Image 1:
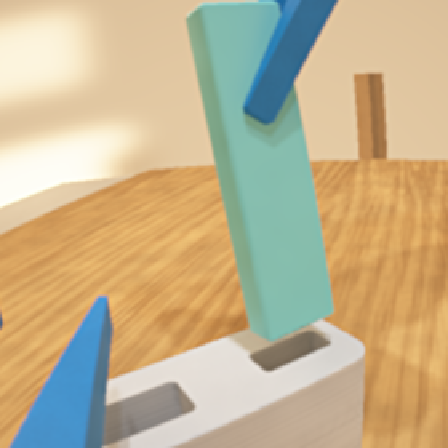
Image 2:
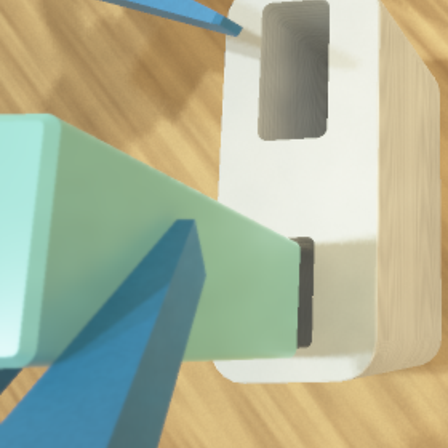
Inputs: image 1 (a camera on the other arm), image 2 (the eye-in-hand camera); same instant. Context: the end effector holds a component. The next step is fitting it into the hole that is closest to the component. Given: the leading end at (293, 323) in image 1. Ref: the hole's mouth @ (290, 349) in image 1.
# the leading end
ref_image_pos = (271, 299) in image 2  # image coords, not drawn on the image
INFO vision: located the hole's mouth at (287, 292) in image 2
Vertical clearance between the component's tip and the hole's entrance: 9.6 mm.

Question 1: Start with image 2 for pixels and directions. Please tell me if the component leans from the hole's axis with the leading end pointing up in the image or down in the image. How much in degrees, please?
Down, 2 degrees

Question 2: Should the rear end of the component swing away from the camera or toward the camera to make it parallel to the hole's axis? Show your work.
Leading end at (271, 299)
50 mm back along its center line: (188, 281)
If it were straight, that would be at (151, 290)
The difference has a component of 33.5 px toward the camera
At about 5.23 px/mm, that's 33.5 / 5.23 = 6.4 mm
Its rear end leans asin(6.4 / 50) = 7° that way, so its leading end points away from the camera
Final answer: Away

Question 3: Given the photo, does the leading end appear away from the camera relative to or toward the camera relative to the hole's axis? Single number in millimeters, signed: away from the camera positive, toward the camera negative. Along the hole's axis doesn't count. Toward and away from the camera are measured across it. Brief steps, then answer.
Image 2: leading end at (271, 299), hole at (287, 292)
Image 1: leading end at (293, 323), hole at (290, 349)
Let g be the gap along the axis, d the offset away from image 2's camera, and s the offset downward in image 2
s ≈ 2.2 mm
In image 2 it looks 3.4 mm out along the axis: 0.39 g + 0.92 d - 0.01 s = 3.4
In image 1 it looks 8.8 mm out along the axis: 0.84 g - 0.48 d + 0.24 s = 8.8
Solving: g = 9.6 mm, d = -0.4 mm
Final answer: -0.4
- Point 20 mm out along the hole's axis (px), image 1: (286, 298)
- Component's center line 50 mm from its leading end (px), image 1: (266, 178)
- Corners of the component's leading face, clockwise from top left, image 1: (253, 332), (312, 307), (332, 314), (271, 342)
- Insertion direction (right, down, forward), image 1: [0.10, 0.92, 0.38]
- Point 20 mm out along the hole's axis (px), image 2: (251, 288)
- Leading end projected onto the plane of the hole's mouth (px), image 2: (287, 301)
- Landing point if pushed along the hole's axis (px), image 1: (295, 347)

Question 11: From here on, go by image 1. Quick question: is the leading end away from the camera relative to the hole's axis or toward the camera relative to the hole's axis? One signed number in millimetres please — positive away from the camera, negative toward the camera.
1.3

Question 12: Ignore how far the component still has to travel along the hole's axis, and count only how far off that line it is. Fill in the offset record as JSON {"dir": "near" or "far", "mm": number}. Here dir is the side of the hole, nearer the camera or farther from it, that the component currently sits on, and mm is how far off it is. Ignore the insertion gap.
{"dir": "far", "mm": 1.3}
